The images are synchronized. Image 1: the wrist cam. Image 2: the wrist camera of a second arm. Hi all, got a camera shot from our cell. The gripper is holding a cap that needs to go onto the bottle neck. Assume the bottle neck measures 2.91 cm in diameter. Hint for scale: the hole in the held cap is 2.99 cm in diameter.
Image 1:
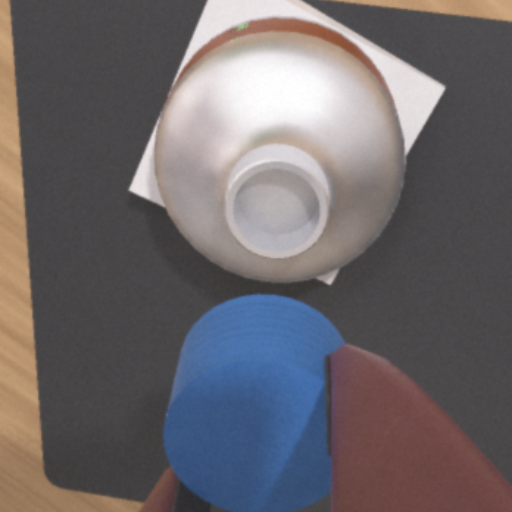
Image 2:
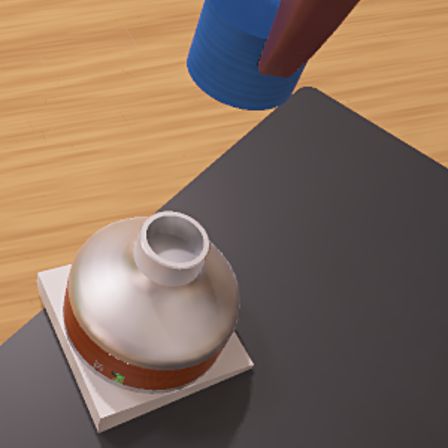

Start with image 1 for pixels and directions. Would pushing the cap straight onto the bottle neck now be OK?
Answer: Yes. It's lined up and straight, so slide it straight on.
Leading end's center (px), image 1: (265, 370)
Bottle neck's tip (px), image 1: (276, 211)
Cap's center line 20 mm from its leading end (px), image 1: (260, 428)
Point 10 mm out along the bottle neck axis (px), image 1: (275, 225)
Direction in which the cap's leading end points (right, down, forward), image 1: [0.00, -0.57, 0.82]
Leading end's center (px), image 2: (240, 73)
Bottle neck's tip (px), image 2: (175, 238)
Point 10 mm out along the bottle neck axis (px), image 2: (181, 222)
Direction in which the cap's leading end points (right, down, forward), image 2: [-0.17, 0.59, 0.79]
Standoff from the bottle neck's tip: 83.3 mm
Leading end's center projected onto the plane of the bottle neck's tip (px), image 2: (175, 238)
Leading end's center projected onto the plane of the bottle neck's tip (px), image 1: (276, 211)
